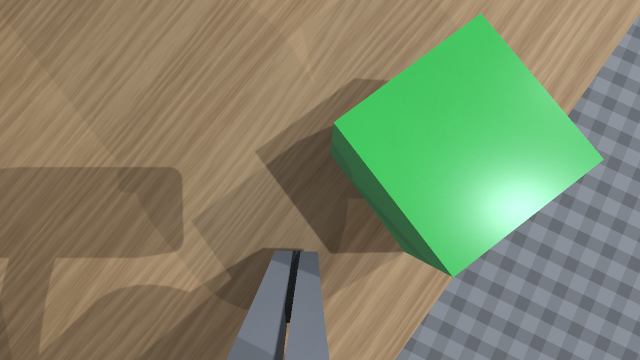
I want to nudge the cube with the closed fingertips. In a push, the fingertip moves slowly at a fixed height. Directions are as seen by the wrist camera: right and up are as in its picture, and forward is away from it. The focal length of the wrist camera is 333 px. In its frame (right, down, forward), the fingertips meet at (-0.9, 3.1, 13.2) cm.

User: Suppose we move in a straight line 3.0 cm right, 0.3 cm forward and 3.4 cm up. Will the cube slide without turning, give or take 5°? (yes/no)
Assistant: no
